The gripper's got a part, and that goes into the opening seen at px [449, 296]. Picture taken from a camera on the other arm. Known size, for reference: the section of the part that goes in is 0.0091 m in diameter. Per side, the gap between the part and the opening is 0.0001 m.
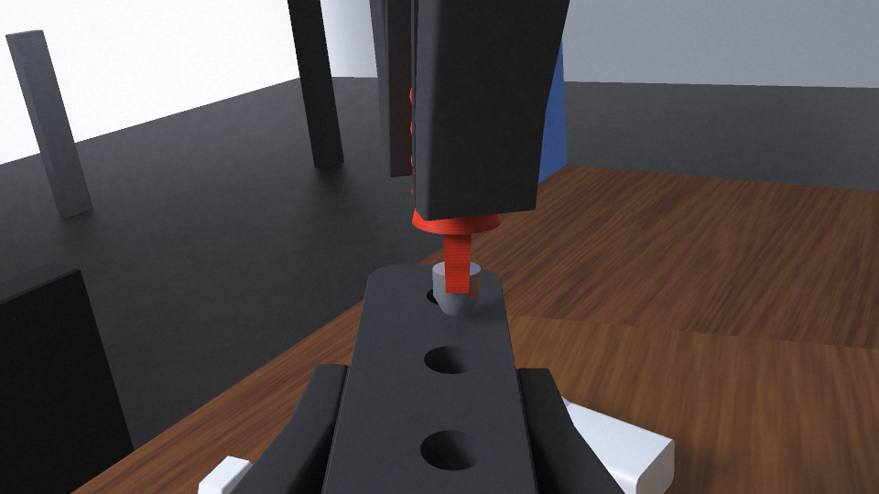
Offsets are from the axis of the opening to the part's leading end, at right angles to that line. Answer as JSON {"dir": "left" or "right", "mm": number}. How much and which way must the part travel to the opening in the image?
{"dir": "left", "mm": 1.6}
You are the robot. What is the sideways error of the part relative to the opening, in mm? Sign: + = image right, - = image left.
+1.6 mm
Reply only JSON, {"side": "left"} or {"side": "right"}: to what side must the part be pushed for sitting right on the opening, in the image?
{"side": "left"}
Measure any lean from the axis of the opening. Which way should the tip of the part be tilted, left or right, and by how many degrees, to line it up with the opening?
Left, 1.8 degrees
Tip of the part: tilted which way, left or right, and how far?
1.8° to the right
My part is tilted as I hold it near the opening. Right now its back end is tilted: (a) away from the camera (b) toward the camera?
a
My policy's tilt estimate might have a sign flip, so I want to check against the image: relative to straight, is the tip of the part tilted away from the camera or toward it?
The tip is tilted toward the camera.
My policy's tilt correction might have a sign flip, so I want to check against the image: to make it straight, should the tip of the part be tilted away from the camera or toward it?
The tip should be tilted away from the camera.
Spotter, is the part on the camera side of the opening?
Yes
